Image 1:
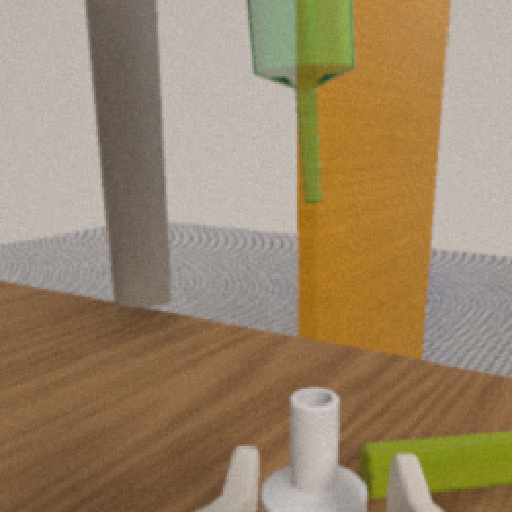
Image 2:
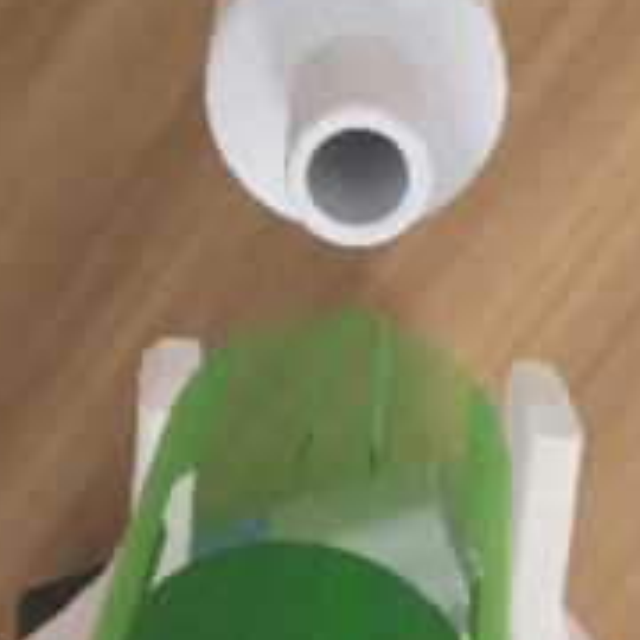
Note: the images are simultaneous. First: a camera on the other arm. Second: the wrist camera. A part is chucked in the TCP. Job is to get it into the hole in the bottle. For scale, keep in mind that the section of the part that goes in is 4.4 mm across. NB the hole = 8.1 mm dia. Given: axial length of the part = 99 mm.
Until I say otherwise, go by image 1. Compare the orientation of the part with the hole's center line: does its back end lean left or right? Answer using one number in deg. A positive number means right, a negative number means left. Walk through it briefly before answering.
Tip at (313, 201)
30 mm back along its center line: (302, 36)
If it were straight, that would be at (313, 36)
The difference has a component of 11.3 px left
At about 5.34 px/mm, that's 11.3 / 5.34 = 2.1 mm
Its back end leans asin(2.1 / 30) = 4° that way, so its tip points right
So: -4

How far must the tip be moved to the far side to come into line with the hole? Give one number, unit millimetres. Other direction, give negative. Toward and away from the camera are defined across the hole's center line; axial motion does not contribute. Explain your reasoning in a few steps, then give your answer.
Image 1: tip at (313, 201), hole at (314, 397)
Image 2: tip at (360, 329), hole at (357, 177)
Let g be the gap along the axis, d the offset away from image 1's camera, and s the offset to the right in image 1
s ≈ -0.4 mm
In image 1 it looks 40.5 mm out along the axis: 0.91 g + 0.42 d = 40.5
In image 2 it looks 9.5 mm out along the axis: 0.3 g - 0.95 d + 0.11 s = 9.5
Solving: g = 42.9 mm, d = 3.5 mm
So: -3.5

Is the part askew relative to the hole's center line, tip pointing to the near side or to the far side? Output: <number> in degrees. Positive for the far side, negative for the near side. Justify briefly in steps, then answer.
If it were straight, the part would be seen about 84° from end-on
It's seen about 84° from end-on
Its back end leans 84 - 84 = 0°
So: 0
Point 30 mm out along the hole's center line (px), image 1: (314, 268)
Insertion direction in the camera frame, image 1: [-0.01, 0.93, 0.38]
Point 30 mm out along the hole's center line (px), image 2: (360, 310)
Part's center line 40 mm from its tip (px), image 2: (310, 608)
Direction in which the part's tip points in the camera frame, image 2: [0.10, -0.33, 0.94]
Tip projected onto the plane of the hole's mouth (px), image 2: (356, 133)
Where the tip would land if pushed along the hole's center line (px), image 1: (312, 391)
